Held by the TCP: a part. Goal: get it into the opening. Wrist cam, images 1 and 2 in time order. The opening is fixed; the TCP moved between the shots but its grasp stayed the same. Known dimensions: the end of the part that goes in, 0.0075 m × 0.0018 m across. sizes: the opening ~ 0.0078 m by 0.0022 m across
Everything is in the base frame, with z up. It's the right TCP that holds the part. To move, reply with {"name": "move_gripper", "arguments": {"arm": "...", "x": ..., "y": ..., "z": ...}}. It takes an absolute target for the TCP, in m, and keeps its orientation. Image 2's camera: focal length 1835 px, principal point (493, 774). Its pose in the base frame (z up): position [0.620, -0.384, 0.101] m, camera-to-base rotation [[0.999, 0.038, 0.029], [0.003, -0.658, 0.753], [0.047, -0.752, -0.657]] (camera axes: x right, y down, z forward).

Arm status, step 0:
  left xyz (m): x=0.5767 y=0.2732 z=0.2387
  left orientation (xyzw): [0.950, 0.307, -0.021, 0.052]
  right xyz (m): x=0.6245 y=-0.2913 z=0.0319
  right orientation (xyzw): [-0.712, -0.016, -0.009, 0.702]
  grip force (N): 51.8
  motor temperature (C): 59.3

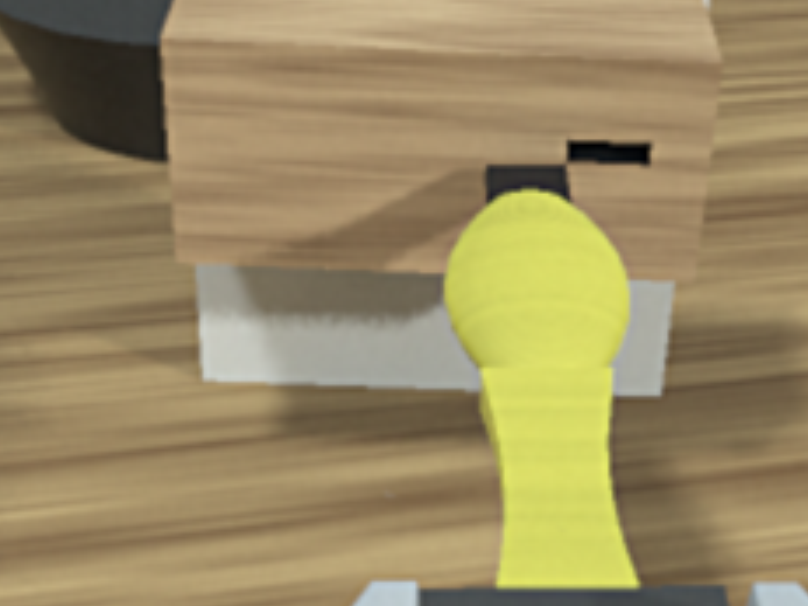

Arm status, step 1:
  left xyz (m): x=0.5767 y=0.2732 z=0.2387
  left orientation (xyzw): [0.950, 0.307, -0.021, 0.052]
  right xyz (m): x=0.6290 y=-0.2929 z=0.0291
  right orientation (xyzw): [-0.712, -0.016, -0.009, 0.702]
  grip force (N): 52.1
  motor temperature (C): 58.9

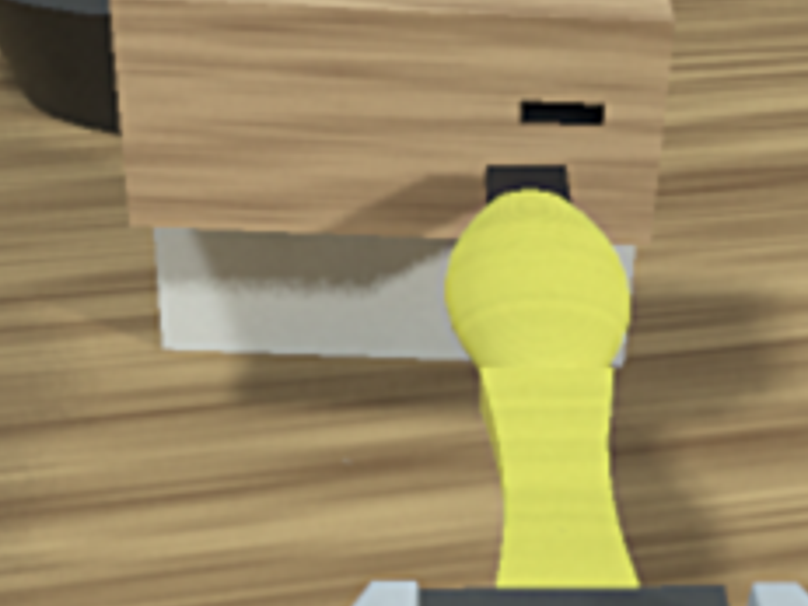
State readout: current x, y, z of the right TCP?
x=0.6290 y=-0.2929 z=0.0291
